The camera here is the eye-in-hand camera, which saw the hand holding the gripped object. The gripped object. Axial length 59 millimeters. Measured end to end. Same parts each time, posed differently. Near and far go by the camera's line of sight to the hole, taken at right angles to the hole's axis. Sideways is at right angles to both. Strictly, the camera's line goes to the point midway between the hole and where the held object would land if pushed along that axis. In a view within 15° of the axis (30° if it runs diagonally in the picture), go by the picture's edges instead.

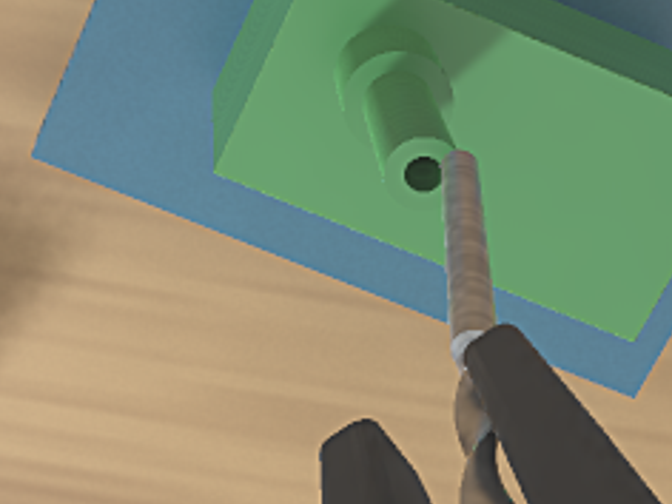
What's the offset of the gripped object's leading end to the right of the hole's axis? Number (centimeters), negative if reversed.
0.3
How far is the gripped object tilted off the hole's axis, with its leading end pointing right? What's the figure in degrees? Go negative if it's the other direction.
8.5
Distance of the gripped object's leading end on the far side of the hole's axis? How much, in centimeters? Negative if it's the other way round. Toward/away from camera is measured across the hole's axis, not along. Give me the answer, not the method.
-0.1
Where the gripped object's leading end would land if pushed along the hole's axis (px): (454, 154)

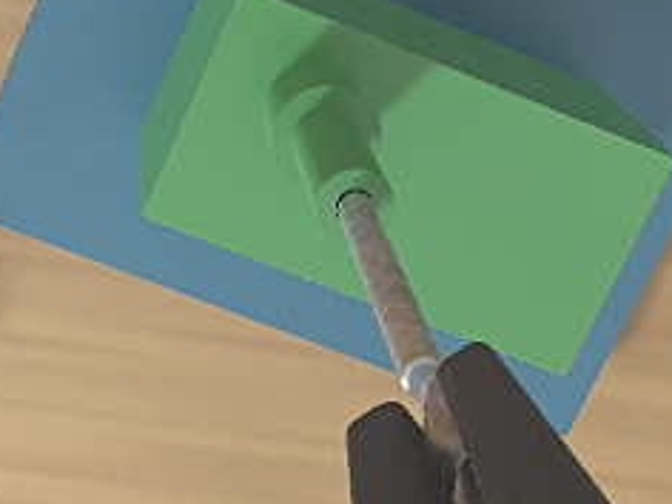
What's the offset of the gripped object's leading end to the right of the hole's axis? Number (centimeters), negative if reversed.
0.0
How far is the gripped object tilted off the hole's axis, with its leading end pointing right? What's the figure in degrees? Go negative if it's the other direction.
0.0
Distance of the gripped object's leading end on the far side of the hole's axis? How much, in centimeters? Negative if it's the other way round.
0.0
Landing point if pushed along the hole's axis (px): (355, 207)

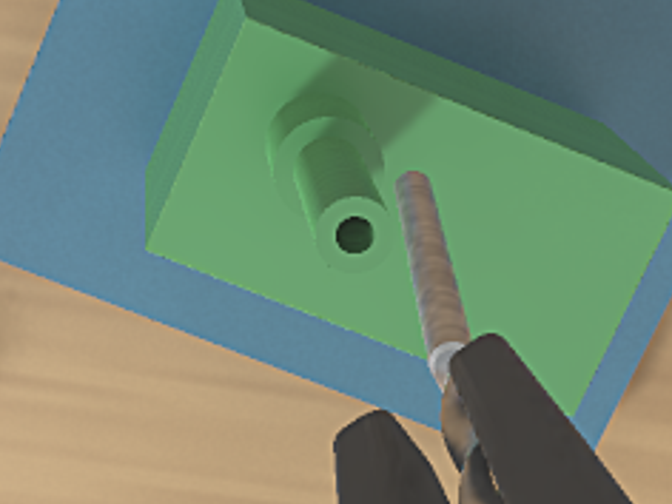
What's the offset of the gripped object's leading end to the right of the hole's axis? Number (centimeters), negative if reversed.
0.6
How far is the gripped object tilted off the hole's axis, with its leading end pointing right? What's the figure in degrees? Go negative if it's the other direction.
7.3
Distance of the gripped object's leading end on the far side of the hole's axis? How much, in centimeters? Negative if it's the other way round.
-0.2
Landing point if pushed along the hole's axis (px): (411, 184)

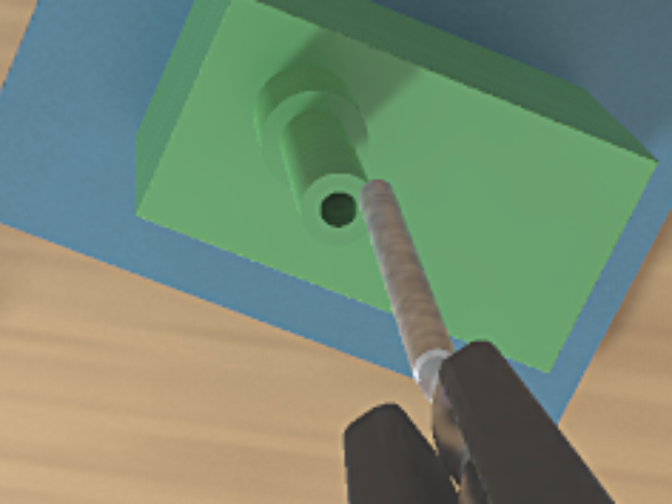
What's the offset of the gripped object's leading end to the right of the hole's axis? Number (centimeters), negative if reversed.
0.4
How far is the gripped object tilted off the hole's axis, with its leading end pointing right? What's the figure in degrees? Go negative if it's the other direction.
2.0
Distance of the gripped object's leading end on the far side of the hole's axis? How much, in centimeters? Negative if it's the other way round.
-0.2
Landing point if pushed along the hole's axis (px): (368, 176)

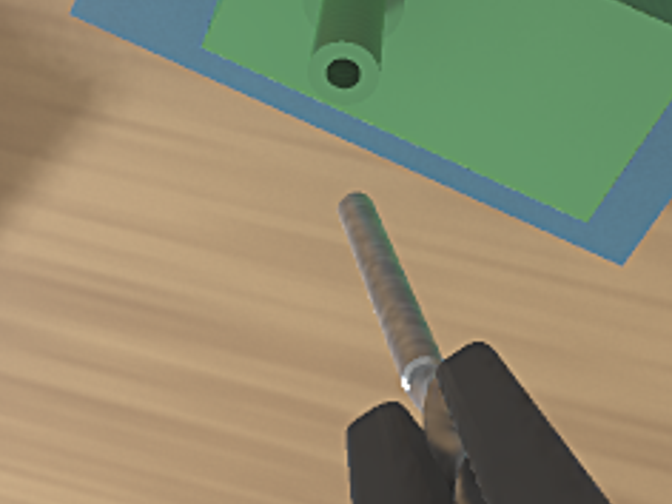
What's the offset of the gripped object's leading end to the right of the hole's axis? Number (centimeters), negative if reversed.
0.3
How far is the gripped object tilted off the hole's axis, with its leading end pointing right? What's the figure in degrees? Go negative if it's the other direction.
-12.1
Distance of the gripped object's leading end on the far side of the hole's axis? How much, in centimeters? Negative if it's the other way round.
0.3
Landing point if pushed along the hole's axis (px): (365, 108)

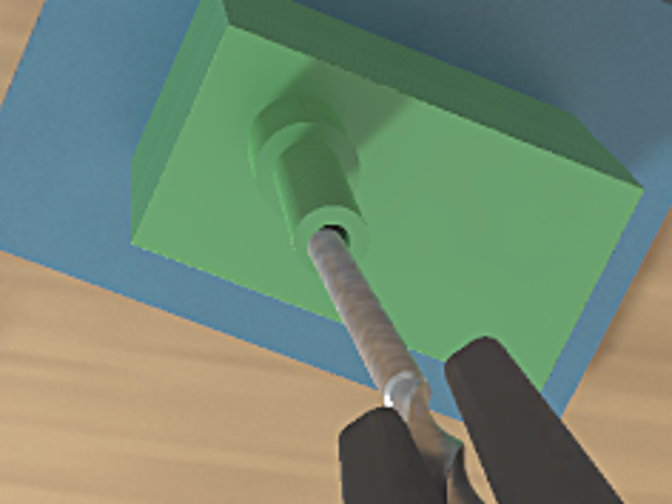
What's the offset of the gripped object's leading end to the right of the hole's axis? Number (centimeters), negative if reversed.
-0.1
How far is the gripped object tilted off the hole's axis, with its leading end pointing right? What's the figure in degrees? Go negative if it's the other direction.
-4.4
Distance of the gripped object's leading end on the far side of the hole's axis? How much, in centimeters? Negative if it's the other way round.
-0.3
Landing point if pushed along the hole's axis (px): (315, 218)

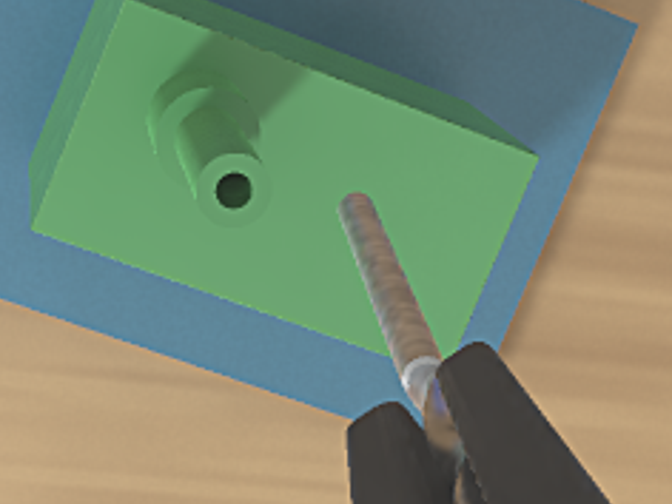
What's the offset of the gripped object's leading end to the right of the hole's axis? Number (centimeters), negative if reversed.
1.0
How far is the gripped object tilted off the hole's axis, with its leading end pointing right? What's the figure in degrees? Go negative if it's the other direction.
4.8
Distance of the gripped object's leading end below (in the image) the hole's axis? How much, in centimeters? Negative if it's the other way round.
0.0
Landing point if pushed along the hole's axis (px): (337, 184)

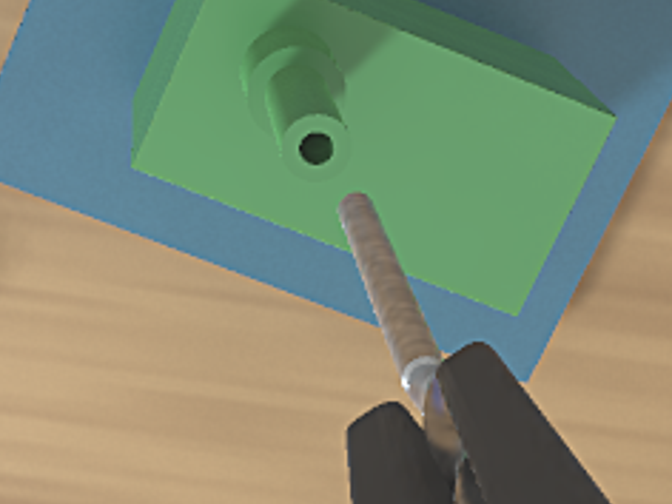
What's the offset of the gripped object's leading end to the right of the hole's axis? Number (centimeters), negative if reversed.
0.1
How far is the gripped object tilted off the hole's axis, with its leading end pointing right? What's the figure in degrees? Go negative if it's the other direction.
-0.2
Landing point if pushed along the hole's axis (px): (329, 144)
